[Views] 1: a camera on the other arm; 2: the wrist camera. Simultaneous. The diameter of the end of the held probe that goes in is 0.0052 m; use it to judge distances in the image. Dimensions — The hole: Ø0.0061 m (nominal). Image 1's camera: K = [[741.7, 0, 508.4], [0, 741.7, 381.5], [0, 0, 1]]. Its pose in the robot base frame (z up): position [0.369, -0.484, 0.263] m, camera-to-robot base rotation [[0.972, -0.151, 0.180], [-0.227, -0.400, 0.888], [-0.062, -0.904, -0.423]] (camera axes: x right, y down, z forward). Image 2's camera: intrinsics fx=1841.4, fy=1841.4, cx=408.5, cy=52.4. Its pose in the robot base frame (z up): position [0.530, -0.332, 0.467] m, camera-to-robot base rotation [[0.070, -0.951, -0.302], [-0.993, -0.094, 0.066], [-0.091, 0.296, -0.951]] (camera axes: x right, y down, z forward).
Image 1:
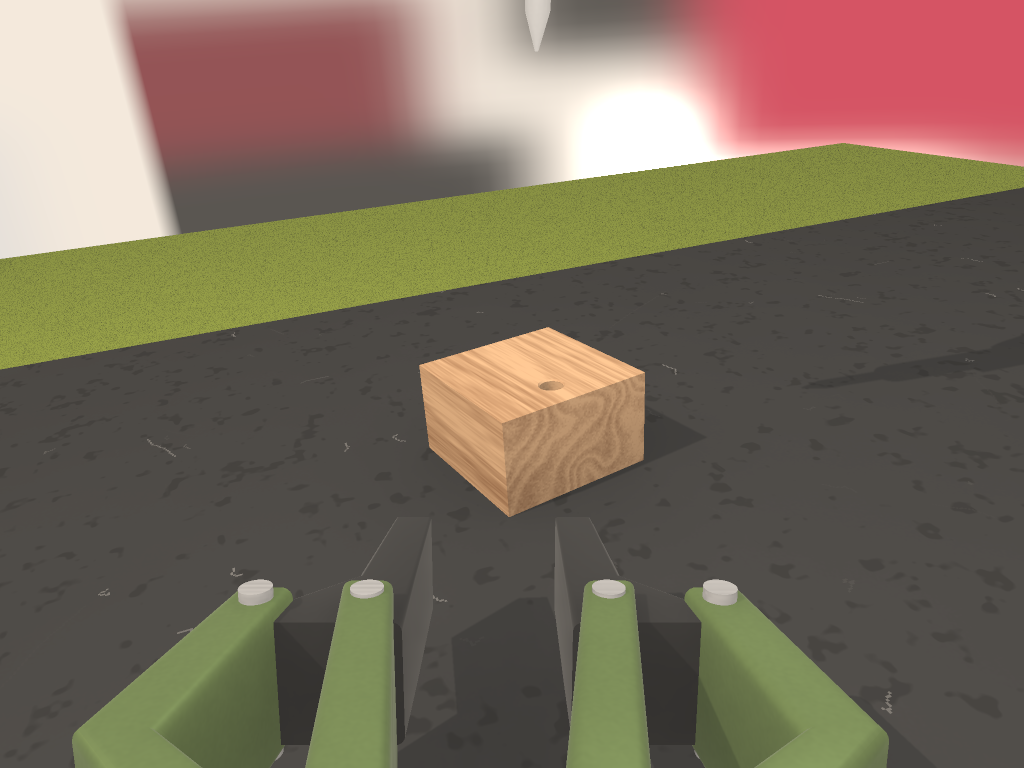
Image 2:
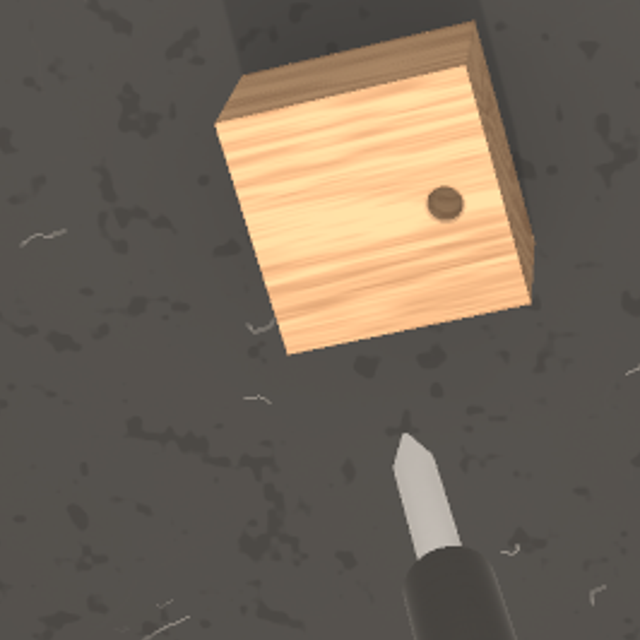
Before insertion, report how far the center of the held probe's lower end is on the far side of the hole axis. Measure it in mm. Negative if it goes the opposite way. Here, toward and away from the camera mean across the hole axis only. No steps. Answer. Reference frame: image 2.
0.3

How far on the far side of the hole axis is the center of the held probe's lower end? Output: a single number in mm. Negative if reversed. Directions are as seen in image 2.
0.3

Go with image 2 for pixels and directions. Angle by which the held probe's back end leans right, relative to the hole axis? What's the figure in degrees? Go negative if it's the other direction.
13

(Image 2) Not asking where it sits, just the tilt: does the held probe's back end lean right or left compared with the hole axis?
right
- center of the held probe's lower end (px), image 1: (536, 50)
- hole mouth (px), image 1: (551, 384)
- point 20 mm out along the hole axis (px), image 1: (548, 309)
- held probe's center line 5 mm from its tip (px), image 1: (537, 24)
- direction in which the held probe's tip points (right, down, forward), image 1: [-0.01, 0.79, 0.62]
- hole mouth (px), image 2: (444, 204)
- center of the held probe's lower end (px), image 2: (405, 435)
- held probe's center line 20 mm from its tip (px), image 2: (430, 519)
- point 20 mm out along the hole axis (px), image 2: (435, 252)
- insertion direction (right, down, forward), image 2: [0.09, -0.30, 0.95]
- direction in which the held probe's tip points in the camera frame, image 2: [-0.15, -0.30, 0.94]
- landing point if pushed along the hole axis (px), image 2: (448, 206)
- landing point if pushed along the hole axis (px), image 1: (550, 385)
